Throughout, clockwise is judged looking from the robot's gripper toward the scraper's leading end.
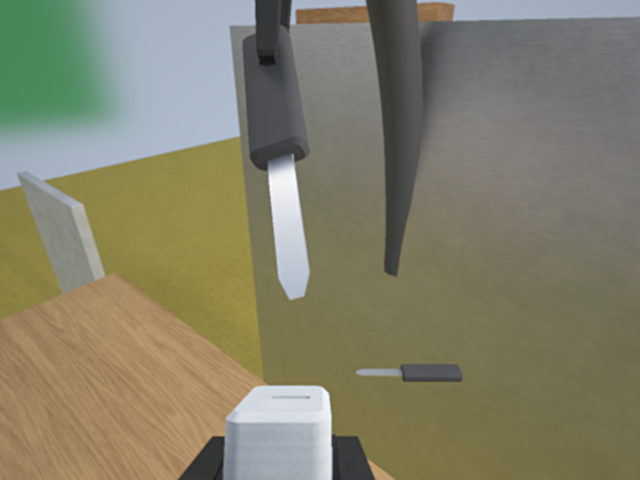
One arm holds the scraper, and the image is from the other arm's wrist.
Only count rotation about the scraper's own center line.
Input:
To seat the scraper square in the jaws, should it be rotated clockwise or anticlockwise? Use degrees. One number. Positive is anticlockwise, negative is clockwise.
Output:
+15
